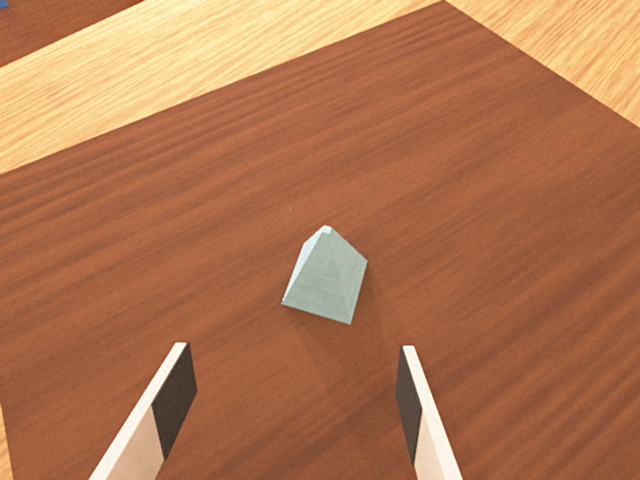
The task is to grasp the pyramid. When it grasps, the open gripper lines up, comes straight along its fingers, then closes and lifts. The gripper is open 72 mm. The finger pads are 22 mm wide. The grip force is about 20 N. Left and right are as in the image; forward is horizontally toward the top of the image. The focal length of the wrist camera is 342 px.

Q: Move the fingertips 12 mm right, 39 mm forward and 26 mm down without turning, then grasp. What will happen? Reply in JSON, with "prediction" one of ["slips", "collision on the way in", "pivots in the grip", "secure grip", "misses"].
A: {"prediction": "slips"}
